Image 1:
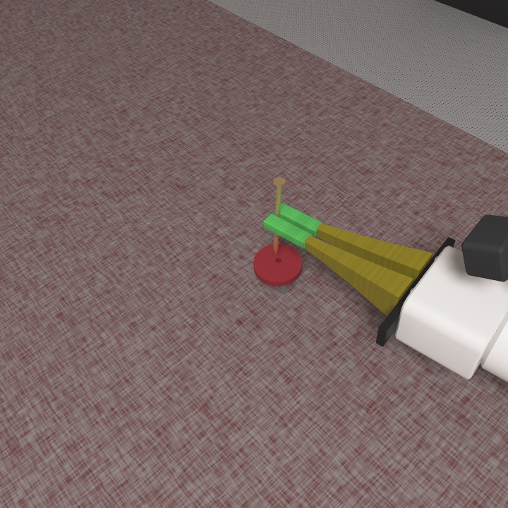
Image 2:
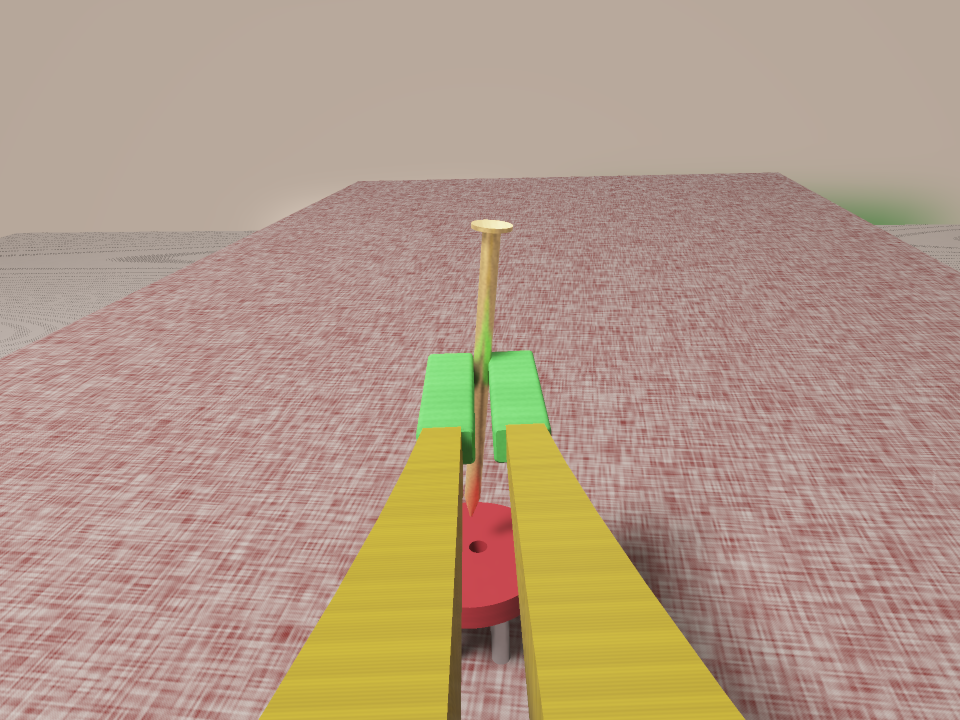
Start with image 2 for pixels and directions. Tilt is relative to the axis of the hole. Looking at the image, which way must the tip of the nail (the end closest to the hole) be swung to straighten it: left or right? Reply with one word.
right

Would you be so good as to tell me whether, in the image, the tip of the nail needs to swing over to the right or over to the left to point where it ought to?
It needs to swing 6° over to the right.

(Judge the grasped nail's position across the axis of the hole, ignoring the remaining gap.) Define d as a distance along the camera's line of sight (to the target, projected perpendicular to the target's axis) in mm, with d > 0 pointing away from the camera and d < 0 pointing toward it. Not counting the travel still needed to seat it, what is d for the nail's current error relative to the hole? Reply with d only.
2

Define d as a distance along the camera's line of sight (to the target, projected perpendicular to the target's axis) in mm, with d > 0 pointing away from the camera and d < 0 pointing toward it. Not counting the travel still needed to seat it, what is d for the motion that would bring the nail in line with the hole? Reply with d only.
-2

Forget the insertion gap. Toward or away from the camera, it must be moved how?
Toward the camera

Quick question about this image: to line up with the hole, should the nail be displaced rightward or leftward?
It should be displaced rightward.
